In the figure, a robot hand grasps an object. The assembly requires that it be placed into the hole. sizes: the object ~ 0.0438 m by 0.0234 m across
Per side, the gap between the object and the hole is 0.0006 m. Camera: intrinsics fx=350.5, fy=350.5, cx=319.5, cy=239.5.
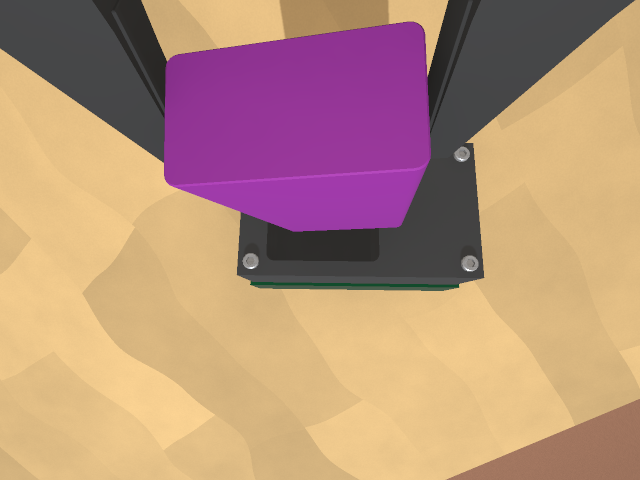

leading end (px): (343, 199)
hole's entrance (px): (322, 230)
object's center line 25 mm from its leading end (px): (334, 184)
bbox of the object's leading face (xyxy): [288, 165, 403, 231]
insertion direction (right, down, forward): [0.03, 0.21, 0.98]
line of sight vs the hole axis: 13°

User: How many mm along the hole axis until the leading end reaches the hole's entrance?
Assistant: Unclear when looking along the axis: about 0 to 10 mm. A side view would help.
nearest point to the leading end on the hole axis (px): (322, 225)
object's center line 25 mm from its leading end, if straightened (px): (346, 174)
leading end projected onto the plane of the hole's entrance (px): (342, 205)

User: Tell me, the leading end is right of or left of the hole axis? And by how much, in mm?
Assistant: 7.6 mm right

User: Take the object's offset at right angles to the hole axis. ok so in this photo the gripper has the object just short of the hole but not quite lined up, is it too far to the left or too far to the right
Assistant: too far to the right

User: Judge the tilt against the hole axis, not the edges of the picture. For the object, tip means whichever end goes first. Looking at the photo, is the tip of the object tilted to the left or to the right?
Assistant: To the right.

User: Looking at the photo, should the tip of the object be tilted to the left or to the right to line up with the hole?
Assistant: To the left.

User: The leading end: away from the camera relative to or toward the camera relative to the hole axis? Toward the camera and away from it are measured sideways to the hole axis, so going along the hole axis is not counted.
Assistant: away

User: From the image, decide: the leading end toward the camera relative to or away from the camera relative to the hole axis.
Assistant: away

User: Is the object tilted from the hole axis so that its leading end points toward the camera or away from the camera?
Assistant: away

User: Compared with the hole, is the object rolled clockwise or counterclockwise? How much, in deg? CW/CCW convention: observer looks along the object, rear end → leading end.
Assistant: 1° counterclockwise

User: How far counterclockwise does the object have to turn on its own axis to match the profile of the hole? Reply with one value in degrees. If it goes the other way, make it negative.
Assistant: -1
